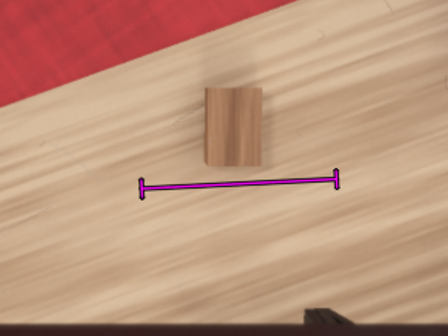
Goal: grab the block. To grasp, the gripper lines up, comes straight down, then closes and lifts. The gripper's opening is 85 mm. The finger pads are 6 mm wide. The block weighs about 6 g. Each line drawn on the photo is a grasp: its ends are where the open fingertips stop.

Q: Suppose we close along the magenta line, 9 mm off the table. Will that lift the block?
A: No
